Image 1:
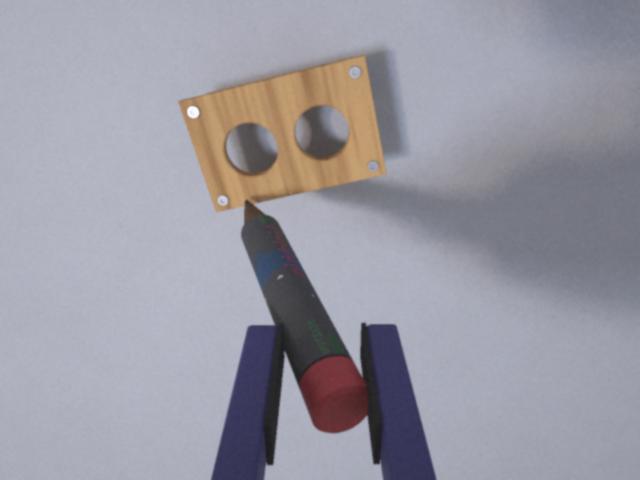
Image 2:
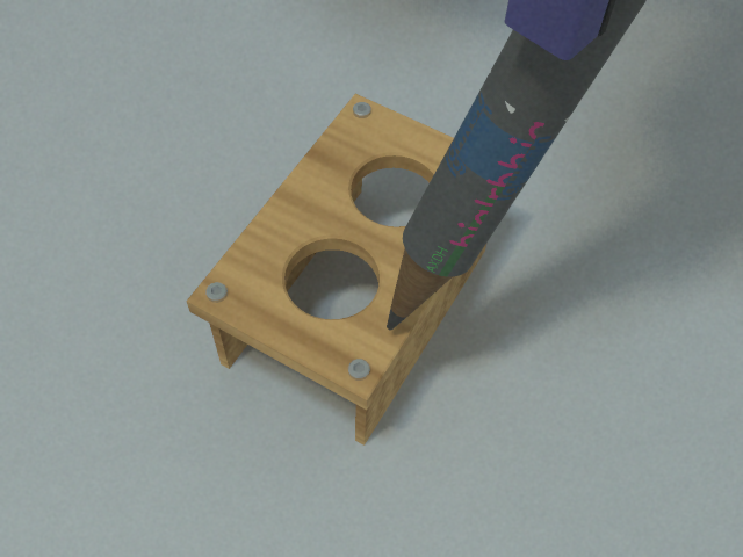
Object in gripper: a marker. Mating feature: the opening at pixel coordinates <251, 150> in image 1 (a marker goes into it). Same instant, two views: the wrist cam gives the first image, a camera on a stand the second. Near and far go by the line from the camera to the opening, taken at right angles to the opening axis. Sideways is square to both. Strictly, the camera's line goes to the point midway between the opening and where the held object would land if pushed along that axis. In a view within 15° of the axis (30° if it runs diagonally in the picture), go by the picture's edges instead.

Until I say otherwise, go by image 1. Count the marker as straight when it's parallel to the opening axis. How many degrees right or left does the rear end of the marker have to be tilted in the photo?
20° left.

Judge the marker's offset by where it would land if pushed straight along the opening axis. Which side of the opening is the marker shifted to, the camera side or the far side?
The far side, 21 mm.
